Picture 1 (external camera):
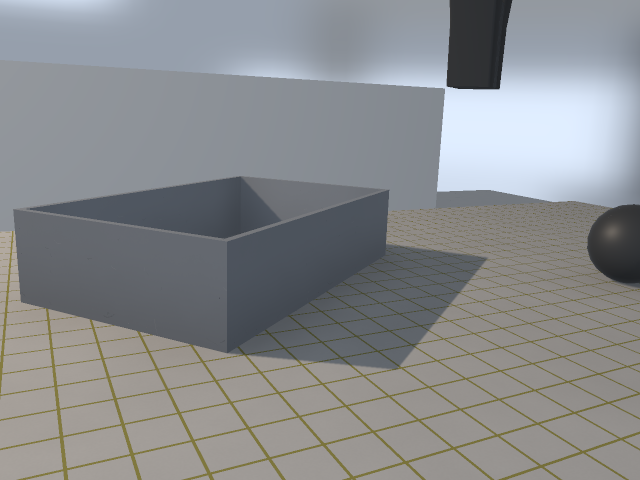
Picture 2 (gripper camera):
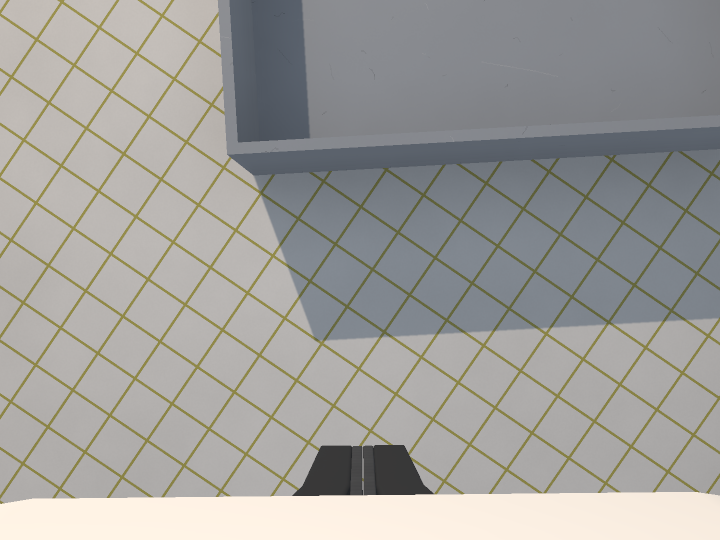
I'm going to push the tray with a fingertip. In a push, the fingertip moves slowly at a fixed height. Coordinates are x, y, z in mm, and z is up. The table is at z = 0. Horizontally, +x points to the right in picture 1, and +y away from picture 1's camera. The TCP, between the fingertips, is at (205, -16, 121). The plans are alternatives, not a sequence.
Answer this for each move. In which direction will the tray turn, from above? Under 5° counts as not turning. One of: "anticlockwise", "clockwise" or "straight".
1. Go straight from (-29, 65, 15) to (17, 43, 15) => anticlockwise
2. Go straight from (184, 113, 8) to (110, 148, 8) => anticlockwise
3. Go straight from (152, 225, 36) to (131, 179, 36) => straight
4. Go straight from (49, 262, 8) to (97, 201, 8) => clockwise
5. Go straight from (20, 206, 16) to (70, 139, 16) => straight
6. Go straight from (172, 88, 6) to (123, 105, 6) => straight
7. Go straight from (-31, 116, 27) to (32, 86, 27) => anticlockwise
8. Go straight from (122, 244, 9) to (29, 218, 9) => anticlockwise
